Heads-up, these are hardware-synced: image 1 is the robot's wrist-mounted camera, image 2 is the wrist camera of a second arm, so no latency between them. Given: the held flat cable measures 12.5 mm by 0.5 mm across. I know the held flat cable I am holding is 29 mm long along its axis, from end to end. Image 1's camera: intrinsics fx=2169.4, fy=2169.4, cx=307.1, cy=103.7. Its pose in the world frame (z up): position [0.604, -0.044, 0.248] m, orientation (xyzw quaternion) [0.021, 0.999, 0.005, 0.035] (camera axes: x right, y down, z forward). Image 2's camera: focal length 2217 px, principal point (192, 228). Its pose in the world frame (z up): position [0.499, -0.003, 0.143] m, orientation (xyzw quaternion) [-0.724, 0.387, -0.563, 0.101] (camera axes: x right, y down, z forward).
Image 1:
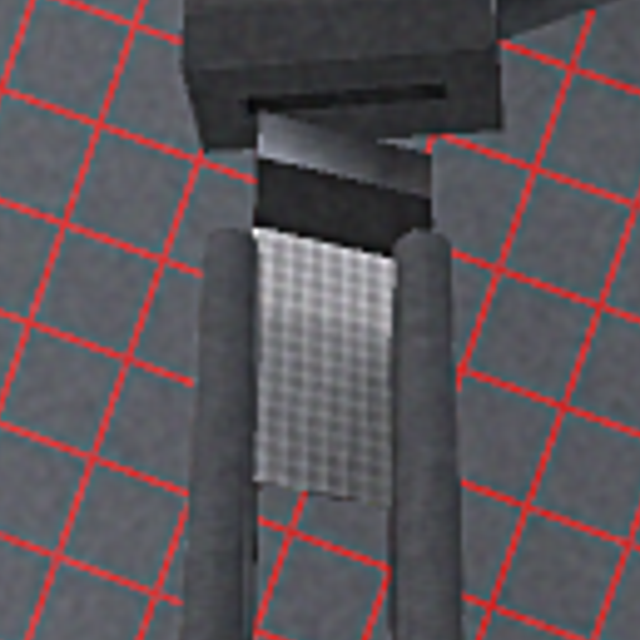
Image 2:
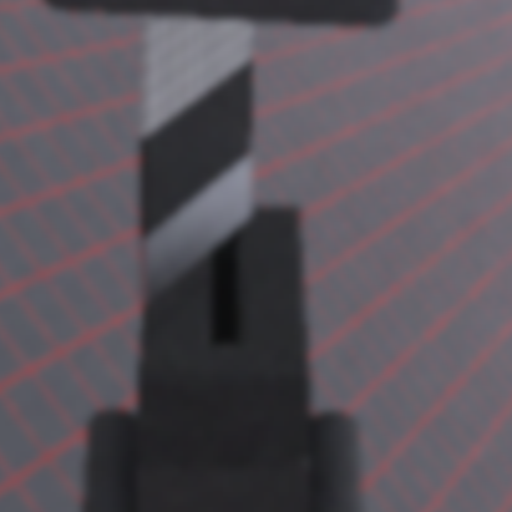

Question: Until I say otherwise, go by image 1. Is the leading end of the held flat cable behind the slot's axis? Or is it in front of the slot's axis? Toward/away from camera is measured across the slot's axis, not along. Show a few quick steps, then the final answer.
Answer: Image 1: tip at (345, 134), slot at (344, 101)
Image 2: tip at (197, 256), slot at (224, 282)
Let g be the gap along the axis, d the offset away from image 1's camera, and s the offset to the right in image 1
s ≈ 0.1 mm
In image 1 it looks 2.2 mm out along the axis: 0.74 g + 0.67 d = 2.2
In image 2 it looks -1.5 mm across the axis (right is positive): -0.99 d - 0.12 s = -1.5
Solving: g = 1.6 mm, d = 1.5 mm
Answer: behind

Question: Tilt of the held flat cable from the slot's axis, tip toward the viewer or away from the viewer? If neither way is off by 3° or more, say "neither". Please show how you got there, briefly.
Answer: If it were straight, the held flat cable would be seen about 49° from end-on
It's seen about 49° from end-on
Its tail end leans 49 - 49 = 0°
Answer: neither

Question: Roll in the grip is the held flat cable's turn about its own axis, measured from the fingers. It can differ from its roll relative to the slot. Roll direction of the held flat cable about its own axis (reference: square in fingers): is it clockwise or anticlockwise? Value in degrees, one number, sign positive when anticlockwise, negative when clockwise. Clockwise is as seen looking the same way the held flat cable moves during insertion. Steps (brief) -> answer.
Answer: Across its tip, its midline runs from (260, 113) to (428, 155)
Square in the fingers, that would run from (255, 133) to (435, 135)
So it's rolled about 20° clockwise
Answer: -20

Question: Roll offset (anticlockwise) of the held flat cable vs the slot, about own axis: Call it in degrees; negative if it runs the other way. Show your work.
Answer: Across its tip, its midline runs from (260, 113) to (428, 155)
Matched to the slot, that would run from (256, 141) to (434, 127)
So it's rolled about 27° clockwise
Answer: -27
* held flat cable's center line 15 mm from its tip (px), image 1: (344, 310)
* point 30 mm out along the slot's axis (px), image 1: (342, 476)
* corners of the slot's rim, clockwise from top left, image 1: (243, 101), (443, 86), (445, 102), (247, 117)
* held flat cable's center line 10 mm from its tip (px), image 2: (198, 94)
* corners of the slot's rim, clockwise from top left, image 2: (211, 228), (239, 228), (239, 341), (208, 341)
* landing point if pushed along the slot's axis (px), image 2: (197, 281)
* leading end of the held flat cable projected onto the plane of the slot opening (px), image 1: (345, 116)

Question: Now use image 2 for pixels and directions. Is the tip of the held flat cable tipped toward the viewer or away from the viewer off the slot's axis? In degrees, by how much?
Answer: 0°
